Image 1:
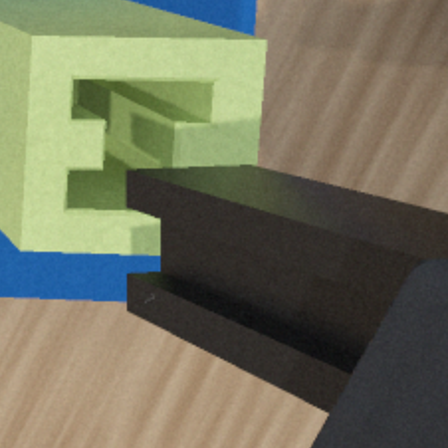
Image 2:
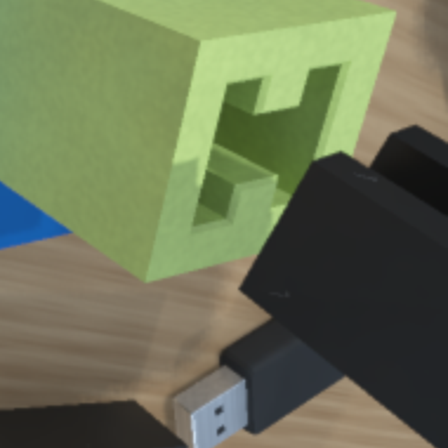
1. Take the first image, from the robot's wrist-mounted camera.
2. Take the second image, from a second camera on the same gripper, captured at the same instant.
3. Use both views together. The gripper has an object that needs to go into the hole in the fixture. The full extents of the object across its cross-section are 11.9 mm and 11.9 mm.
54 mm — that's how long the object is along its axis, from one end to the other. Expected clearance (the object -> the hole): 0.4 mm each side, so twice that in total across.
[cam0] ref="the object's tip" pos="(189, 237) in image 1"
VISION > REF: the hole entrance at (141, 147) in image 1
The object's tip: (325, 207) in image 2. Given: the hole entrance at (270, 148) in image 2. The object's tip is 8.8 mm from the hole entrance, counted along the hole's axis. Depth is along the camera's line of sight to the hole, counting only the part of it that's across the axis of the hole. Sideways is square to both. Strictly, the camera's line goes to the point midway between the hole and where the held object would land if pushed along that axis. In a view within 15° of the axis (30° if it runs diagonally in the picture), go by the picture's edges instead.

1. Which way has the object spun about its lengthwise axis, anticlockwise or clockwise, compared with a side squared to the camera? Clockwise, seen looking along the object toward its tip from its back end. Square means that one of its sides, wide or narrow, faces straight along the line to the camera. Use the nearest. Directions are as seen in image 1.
Anticlockwise
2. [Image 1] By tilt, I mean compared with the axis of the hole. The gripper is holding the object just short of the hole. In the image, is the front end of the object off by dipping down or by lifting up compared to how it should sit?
down
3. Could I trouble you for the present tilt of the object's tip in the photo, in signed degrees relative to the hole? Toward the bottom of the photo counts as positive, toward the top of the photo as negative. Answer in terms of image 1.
+11.8°
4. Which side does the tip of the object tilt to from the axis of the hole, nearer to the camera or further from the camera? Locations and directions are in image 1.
Nearer
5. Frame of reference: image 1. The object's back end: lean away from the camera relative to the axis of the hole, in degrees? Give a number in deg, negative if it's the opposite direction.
7.2
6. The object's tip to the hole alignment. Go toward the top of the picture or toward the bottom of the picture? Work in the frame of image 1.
Up
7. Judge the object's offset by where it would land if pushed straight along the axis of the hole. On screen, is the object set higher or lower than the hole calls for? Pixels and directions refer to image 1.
lower
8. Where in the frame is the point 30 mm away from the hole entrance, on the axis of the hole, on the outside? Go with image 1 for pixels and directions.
(400, 295)
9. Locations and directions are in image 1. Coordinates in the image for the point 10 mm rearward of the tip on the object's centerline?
(296, 276)
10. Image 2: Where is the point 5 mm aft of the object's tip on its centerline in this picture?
(393, 253)
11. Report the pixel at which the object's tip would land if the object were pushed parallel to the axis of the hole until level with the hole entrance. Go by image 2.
(224, 155)
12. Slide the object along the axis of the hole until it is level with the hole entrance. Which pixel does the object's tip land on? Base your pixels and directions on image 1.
(135, 199)
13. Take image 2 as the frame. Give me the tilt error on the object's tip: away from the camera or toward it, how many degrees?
Toward the camera, 11.3°
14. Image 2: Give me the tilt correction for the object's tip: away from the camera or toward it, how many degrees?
Away from the camera, 11.3°
